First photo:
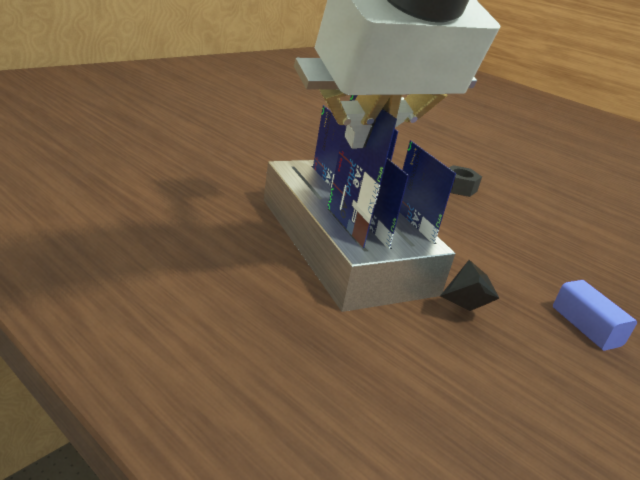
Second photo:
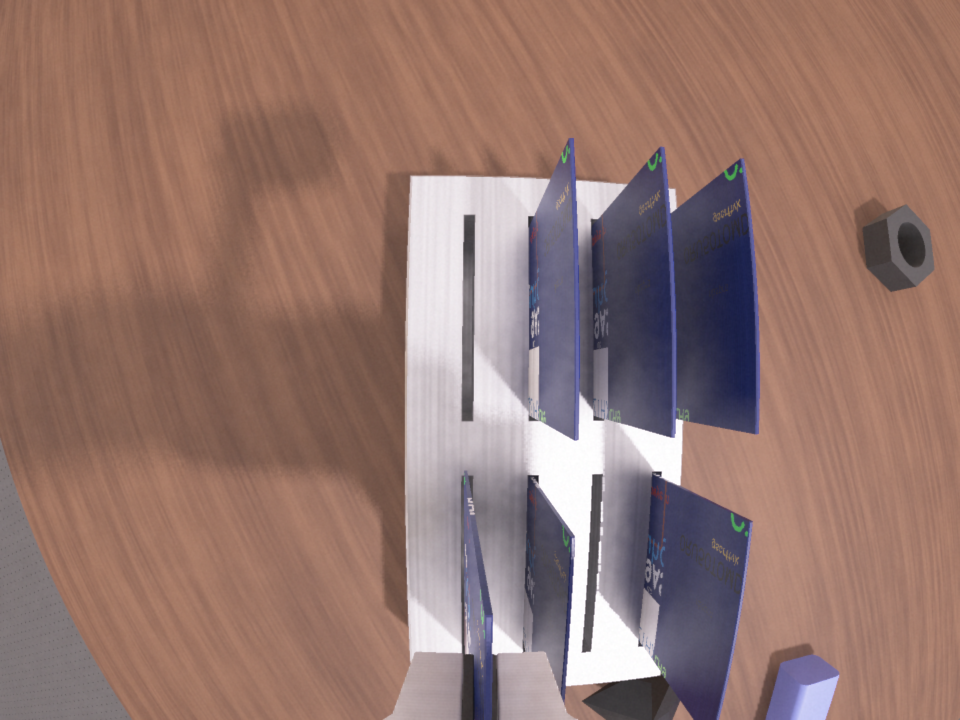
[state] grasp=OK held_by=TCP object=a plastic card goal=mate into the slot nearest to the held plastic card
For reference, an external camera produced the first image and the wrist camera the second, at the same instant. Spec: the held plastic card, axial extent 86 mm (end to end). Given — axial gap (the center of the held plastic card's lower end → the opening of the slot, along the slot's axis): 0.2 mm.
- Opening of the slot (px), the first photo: [346, 228]
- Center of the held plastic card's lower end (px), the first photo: [344, 226]
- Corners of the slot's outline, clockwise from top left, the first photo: [327, 208], [331, 208], [368, 251], [364, 251]
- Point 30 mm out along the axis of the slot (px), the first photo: [355, 188]
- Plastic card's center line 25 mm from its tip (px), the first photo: [352, 193]
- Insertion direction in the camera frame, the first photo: [-0.16, 0.85, 0.50]
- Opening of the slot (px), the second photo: [466, 573]
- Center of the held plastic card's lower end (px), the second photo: [465, 564]
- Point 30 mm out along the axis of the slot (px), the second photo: [468, 621]
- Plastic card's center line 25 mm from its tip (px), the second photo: [469, 602]
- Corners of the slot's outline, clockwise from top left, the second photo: [461, 475], [473, 475], [472, 657], [461, 657]
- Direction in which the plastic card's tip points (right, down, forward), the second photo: [-0.06, 0.03, 1.00]
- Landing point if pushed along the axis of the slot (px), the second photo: [465, 564]
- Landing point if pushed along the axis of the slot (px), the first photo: [344, 227]
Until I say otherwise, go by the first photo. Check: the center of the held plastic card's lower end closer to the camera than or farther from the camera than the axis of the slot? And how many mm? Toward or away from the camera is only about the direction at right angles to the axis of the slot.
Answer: 2.0 mm farther
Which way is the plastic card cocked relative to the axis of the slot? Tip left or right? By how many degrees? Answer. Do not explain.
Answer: 1° left
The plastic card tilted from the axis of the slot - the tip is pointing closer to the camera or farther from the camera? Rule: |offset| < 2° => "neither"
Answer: neither
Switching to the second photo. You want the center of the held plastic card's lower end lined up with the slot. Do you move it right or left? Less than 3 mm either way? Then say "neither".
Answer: neither
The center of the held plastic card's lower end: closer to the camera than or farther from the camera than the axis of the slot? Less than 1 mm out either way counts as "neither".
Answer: Closer
